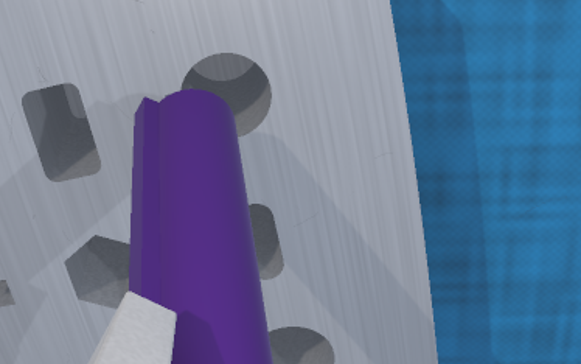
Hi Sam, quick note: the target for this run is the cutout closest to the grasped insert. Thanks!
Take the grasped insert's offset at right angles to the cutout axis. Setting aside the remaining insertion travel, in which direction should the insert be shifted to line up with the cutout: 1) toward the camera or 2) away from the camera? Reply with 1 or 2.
1
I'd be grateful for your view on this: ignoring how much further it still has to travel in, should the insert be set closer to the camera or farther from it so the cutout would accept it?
closer
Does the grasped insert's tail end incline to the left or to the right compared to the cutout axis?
Right
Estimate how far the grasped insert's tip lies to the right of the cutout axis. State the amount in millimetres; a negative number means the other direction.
-8
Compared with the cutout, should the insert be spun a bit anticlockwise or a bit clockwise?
anticlockwise
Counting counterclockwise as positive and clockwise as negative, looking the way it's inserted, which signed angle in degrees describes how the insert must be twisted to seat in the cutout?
41°
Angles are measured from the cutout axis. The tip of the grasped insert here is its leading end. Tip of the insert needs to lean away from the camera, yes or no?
Yes
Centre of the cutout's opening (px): [225, 96]
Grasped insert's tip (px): [191, 124]
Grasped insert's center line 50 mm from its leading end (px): [204, 290]
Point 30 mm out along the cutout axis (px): [230, 149]
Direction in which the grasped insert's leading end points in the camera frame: [-0.07, -0.54, 0.84]
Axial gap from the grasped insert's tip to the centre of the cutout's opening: 14 mm
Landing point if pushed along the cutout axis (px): [192, 102]
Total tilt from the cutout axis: 11°
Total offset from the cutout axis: 8 mm
